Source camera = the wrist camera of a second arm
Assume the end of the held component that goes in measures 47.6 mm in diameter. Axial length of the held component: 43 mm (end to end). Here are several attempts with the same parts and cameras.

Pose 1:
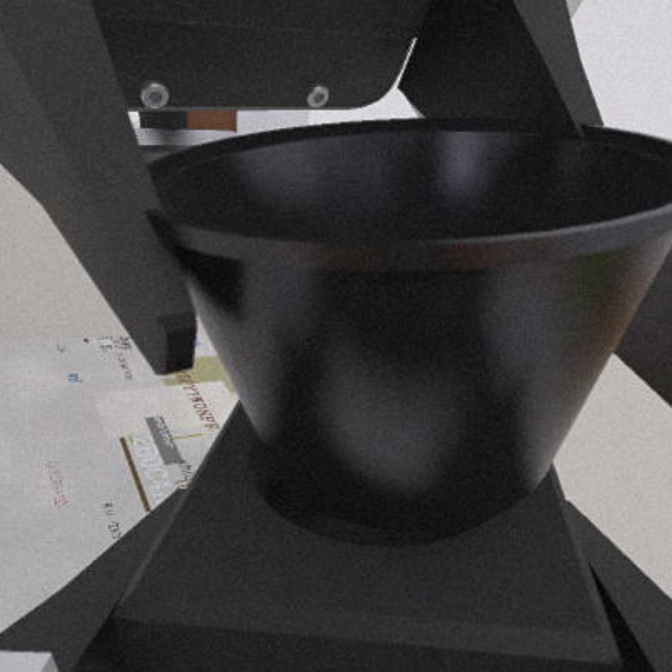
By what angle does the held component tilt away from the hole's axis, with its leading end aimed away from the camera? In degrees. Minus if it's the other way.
5
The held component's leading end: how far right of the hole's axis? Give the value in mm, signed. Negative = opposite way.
4.4
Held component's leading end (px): [408, 424]
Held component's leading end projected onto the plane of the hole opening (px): [405, 468]
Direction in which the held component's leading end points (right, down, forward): [0.04, 0.83, 0.56]
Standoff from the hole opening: 9.3 mm

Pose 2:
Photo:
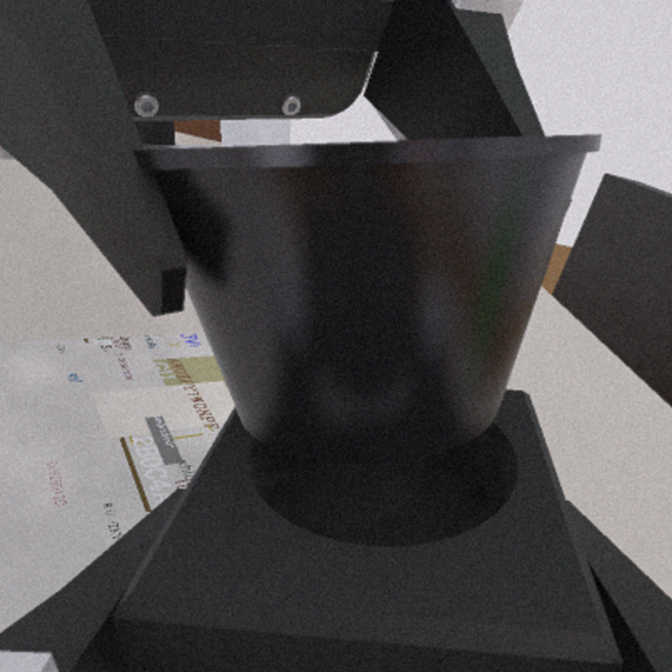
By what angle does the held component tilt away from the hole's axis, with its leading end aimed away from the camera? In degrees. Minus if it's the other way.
-5
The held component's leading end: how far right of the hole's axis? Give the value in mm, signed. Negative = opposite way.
-2.9
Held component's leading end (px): [368, 395]
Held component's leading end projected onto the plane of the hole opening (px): [367, 436]
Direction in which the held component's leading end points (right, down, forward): [0.03, 0.91, 0.42]
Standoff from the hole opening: 9.2 mm

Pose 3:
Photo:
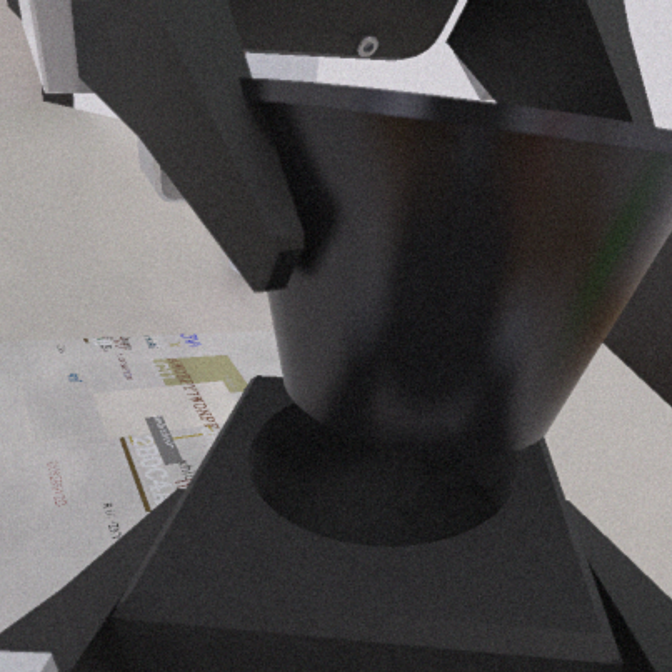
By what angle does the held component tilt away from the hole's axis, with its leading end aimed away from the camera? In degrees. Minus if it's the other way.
-4
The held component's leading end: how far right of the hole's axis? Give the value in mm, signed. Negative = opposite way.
5.7
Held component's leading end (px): [417, 384]
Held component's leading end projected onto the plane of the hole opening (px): [413, 445]
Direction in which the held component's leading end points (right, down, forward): [-0.12, 0.89, 0.43]
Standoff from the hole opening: 13.3 mm

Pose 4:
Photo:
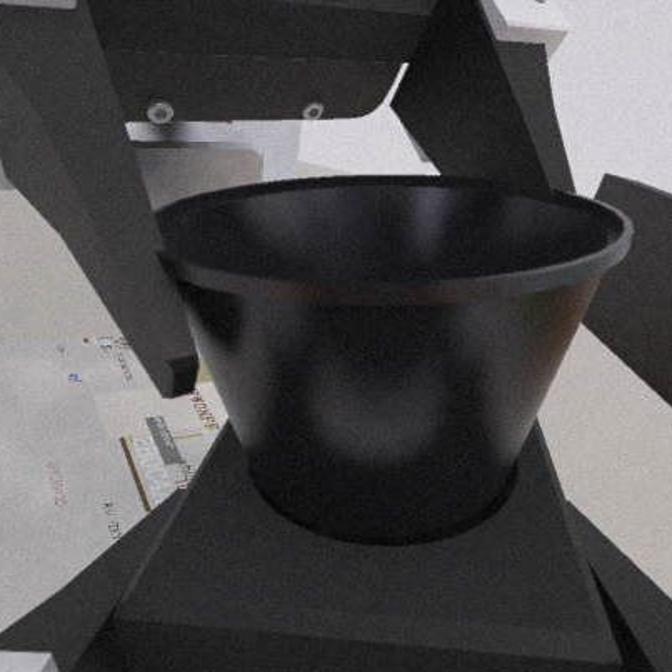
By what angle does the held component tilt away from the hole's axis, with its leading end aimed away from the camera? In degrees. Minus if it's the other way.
1
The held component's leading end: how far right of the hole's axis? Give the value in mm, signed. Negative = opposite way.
-0.4
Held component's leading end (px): [380, 444]
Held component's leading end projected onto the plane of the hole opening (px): [380, 448]
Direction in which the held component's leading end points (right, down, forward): [0.01, 0.86, 0.50]
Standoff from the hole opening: 0.8 mm

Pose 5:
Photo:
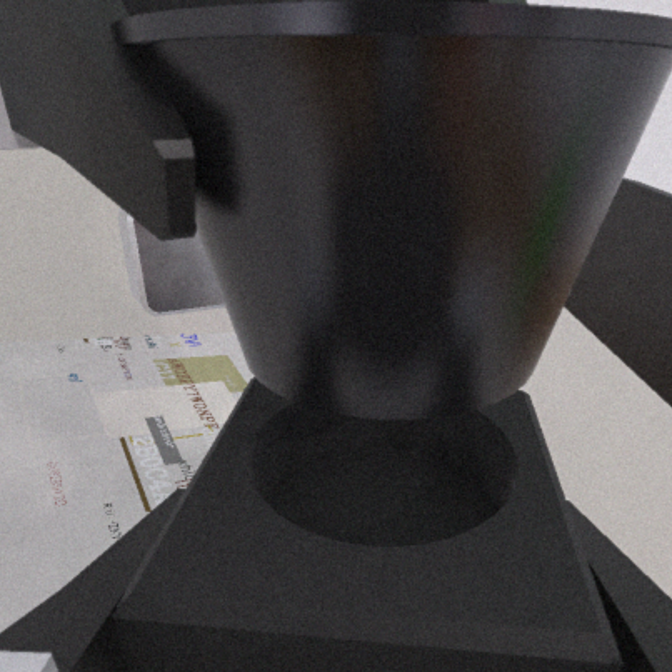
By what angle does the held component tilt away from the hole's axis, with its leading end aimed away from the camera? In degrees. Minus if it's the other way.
0
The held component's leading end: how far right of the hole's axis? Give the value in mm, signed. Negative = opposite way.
0.5
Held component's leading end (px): [389, 343]
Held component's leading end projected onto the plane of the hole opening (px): [384, 450]
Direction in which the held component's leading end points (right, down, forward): [-0.01, 0.87, 0.49]
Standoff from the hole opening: 22.0 mm

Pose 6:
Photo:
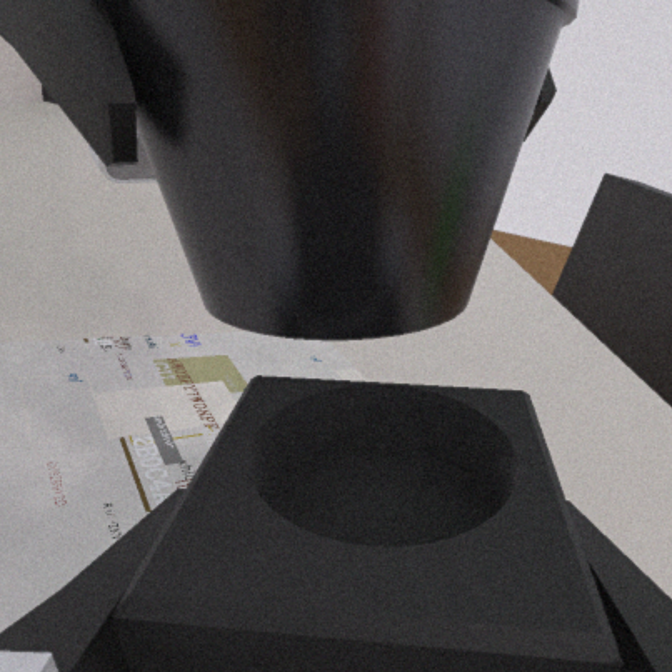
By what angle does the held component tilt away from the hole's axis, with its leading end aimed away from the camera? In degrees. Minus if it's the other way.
-2
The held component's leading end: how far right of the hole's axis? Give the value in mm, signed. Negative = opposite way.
-8.7
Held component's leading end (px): [337, 292]
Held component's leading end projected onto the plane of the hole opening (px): [339, 415]
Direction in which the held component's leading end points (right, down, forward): [-0.01, 0.89, 0.46]
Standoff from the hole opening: 26.6 mm

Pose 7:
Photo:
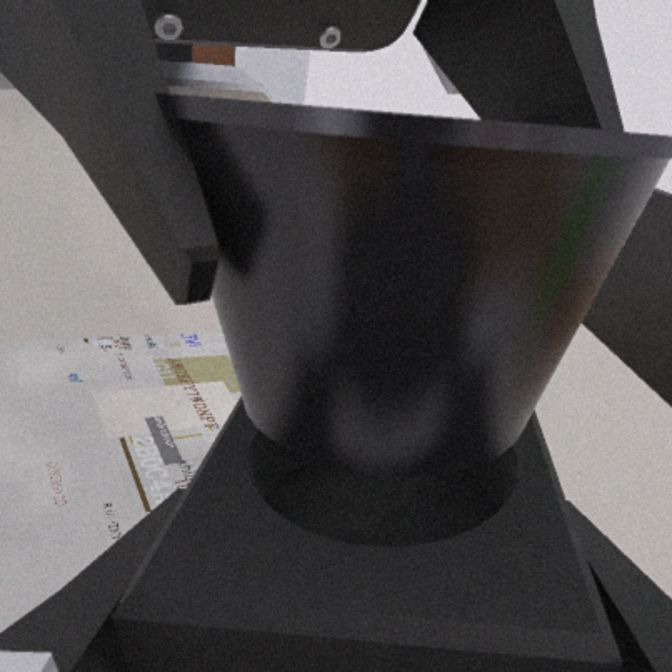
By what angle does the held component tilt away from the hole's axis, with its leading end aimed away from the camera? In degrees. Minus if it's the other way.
-2
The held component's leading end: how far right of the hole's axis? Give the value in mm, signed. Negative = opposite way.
-0.1
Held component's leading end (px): [384, 393]
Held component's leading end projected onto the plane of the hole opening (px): [381, 456]
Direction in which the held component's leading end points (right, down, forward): [-0.07, 0.88, 0.46]
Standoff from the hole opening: 13.5 mm

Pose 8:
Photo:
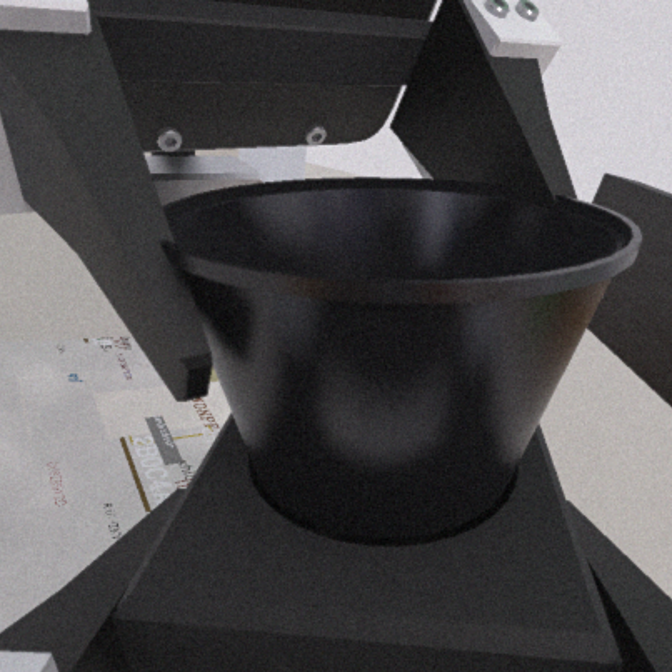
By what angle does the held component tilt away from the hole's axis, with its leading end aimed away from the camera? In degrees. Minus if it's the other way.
0
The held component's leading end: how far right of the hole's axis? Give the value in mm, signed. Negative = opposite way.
0.0
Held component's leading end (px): [382, 446]
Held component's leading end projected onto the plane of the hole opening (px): [382, 448]
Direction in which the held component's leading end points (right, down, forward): [-0.01, 0.87, 0.49]
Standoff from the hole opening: 0.5 mm
